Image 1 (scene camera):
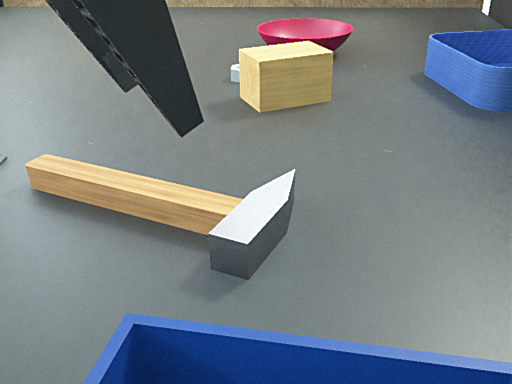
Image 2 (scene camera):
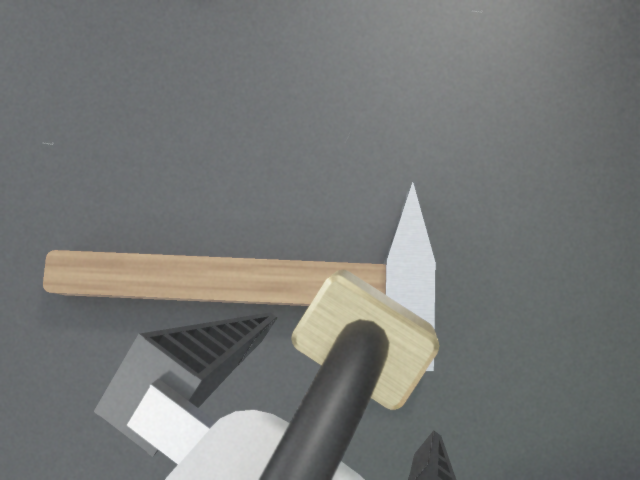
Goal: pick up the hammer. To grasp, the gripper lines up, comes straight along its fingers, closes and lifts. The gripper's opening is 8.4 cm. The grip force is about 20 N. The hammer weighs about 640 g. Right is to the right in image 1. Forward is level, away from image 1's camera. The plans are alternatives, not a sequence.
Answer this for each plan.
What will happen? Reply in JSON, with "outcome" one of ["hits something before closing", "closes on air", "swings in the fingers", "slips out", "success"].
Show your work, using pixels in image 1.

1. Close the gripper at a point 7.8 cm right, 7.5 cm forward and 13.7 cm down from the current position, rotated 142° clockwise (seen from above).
Open fingertips: [237, 221] and [333, 240]
Their height above the table: -2.2 cm
Way in: a finger hits the table at [244, 190].
Answer: {"outcome": "hits something before closing"}

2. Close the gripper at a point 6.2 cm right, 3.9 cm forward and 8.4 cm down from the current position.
Open fingertips: [236, 174] and [297, 222]
Their height above the table: 3.1 cm
Way in: clear.
The fingers overlap it by 0.1 cm from their tips.
They meet a corner or a slope.
That's too steep for friction to hold.
Answer: {"outcome": "slips out"}
